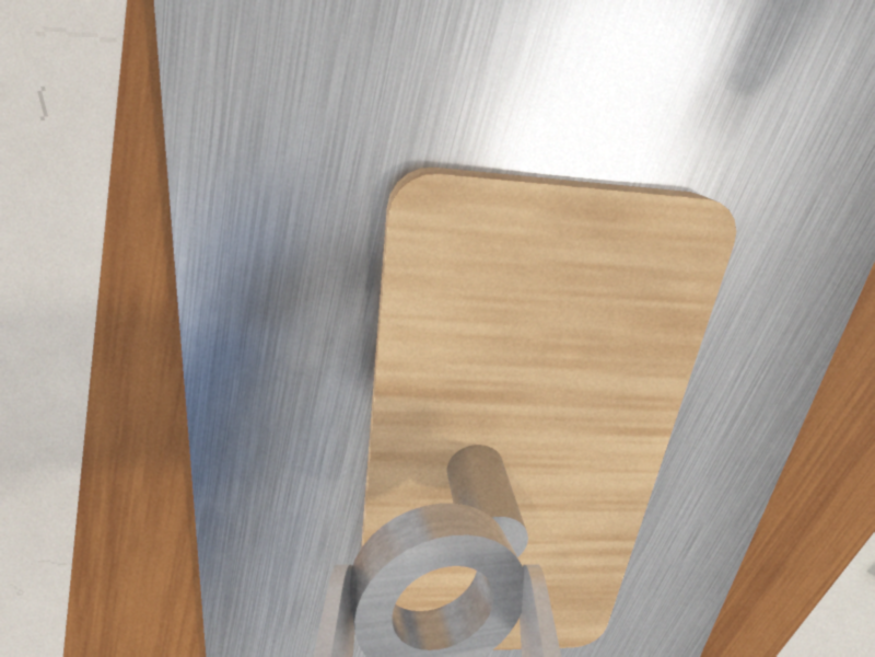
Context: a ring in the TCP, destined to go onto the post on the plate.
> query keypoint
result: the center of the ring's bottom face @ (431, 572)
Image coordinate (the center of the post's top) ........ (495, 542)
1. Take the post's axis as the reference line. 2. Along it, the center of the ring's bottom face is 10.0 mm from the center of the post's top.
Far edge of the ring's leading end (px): (445, 630)
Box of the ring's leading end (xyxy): [348, 502, 508, 636]
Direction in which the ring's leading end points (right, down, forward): [-0.26, -0.34, 0.91]
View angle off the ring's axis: 45 deg
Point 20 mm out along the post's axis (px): (518, 631)
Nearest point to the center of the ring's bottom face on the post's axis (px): (506, 583)
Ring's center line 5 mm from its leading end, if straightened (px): (434, 595)
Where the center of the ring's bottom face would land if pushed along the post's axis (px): (426, 531)

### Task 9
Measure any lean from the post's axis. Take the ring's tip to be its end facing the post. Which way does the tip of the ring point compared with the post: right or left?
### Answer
Left

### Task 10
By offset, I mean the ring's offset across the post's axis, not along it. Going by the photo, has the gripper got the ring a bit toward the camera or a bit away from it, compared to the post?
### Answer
A bit toward the camera, 6.8 mm.

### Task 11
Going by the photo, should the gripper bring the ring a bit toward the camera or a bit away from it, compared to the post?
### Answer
A bit away from the camera, 6.8 mm.

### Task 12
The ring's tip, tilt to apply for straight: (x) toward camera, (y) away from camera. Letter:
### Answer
x

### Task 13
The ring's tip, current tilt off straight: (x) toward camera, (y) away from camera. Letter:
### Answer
y
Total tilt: 9 deg
